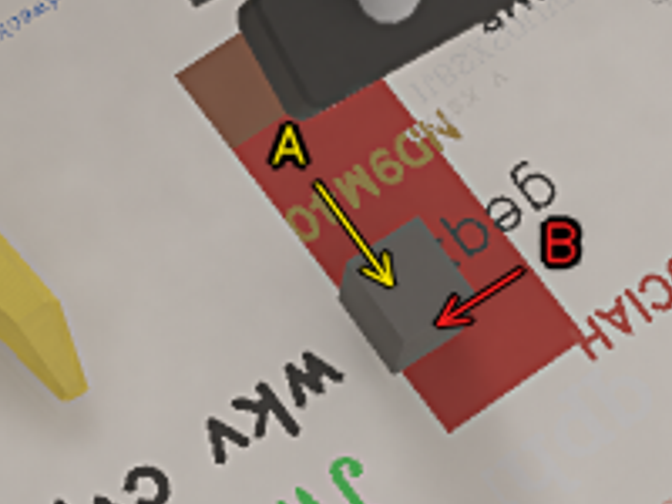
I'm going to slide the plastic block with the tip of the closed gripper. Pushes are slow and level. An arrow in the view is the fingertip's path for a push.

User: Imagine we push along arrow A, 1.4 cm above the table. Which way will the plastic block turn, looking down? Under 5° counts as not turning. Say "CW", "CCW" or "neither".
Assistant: neither

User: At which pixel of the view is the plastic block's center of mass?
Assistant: (405, 297)
